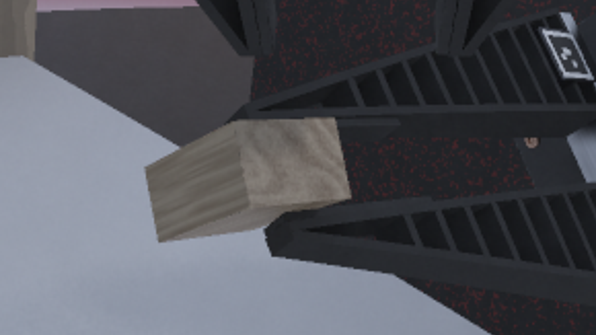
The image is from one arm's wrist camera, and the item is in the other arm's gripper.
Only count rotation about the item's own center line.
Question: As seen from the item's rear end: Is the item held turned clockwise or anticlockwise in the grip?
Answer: Anticlockwise
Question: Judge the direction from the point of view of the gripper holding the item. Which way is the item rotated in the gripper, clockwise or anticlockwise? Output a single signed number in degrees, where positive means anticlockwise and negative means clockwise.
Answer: 14
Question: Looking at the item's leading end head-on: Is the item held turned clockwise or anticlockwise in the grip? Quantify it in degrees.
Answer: 14 deg clockwise
